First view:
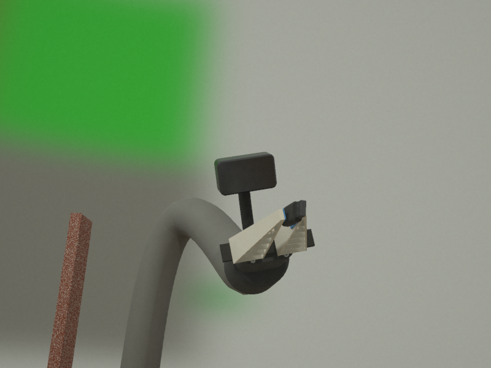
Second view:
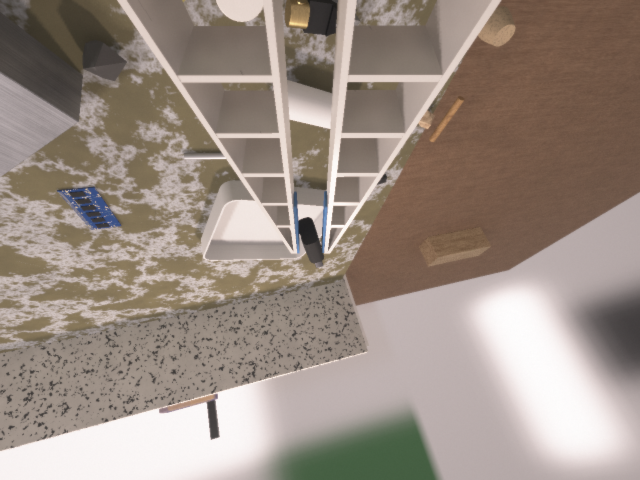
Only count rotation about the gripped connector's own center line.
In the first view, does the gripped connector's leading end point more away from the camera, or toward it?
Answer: Toward

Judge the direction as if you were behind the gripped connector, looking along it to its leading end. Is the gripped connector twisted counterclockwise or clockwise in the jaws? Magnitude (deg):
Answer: 14.7° counterclockwise

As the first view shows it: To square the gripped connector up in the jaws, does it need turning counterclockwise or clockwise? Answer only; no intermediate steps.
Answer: Counterclockwise
